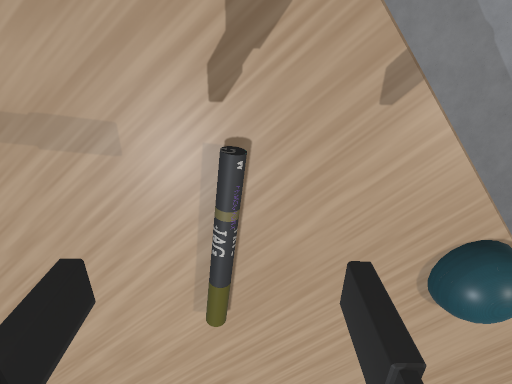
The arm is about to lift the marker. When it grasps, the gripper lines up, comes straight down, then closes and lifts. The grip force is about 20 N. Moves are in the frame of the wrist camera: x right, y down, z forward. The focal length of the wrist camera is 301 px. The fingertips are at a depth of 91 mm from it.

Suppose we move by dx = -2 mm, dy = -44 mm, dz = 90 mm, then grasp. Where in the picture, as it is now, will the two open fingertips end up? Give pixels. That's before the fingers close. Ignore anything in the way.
(170, 162) and (296, 164)

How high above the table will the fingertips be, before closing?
8 mm

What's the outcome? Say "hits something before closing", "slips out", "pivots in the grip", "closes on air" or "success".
success
